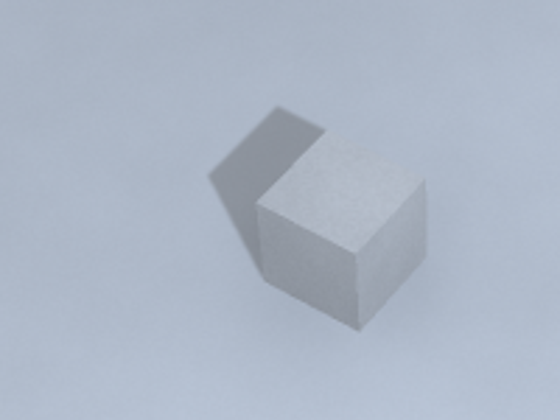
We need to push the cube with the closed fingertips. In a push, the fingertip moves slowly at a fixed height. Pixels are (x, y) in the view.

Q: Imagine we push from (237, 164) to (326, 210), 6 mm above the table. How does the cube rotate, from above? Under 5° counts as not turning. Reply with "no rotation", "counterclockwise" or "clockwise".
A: clockwise

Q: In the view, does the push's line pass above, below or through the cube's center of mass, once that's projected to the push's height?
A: Above it

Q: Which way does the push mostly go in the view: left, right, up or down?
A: right
